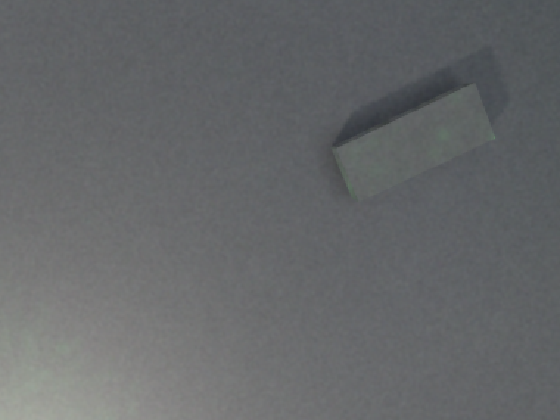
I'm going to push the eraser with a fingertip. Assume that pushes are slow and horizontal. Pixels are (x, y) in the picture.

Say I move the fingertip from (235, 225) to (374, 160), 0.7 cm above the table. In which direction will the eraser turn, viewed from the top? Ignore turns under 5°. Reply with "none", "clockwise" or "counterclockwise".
none
